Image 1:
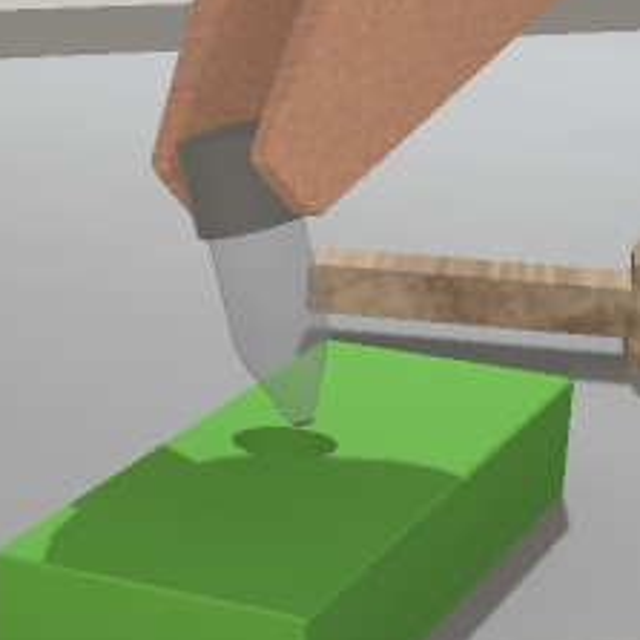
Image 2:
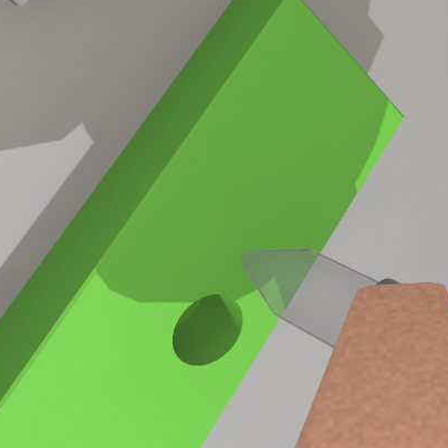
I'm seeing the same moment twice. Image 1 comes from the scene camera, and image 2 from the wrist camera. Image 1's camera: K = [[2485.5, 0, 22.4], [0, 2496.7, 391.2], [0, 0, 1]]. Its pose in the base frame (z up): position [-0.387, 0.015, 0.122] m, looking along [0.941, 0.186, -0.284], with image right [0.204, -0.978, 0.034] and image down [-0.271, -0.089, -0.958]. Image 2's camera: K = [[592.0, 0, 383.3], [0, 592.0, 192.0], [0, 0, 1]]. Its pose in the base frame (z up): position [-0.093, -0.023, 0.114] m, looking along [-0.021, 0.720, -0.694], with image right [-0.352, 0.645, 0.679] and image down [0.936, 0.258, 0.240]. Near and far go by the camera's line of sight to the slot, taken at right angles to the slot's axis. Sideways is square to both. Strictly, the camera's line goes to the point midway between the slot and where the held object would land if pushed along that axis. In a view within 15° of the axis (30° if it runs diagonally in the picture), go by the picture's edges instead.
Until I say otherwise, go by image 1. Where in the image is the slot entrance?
(284, 442)
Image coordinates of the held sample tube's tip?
(302, 423)
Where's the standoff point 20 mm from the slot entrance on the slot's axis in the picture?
(294, 301)
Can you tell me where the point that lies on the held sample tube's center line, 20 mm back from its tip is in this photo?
(267, 276)
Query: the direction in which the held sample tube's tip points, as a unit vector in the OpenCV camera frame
[0.25, 0.95, 0.19]
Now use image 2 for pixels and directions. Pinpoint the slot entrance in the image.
(209, 330)
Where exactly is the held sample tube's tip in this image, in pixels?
(246, 257)
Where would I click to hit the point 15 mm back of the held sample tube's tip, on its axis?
(312, 291)
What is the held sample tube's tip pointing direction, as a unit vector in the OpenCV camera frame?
[-0.83, -0.33, 0.45]
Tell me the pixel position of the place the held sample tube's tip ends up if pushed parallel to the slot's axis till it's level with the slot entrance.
(224, 244)
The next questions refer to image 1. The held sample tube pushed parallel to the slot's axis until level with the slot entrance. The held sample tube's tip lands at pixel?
(298, 482)
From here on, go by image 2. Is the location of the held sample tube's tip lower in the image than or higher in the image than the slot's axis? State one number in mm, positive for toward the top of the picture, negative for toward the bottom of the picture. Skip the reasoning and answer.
14.3
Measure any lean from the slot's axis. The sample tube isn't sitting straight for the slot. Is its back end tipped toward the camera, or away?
Away
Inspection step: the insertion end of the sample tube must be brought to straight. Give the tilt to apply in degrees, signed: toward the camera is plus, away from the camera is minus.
-16.5°
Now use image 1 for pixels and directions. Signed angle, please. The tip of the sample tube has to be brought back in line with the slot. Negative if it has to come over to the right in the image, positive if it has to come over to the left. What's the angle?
17.0°
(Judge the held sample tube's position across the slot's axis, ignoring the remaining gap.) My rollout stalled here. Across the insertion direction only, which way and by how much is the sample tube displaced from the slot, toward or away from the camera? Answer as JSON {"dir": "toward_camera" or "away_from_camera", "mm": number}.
{"dir": "toward_camera", "mm": 17.0}
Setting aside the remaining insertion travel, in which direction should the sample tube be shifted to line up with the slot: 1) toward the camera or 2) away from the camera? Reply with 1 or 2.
2
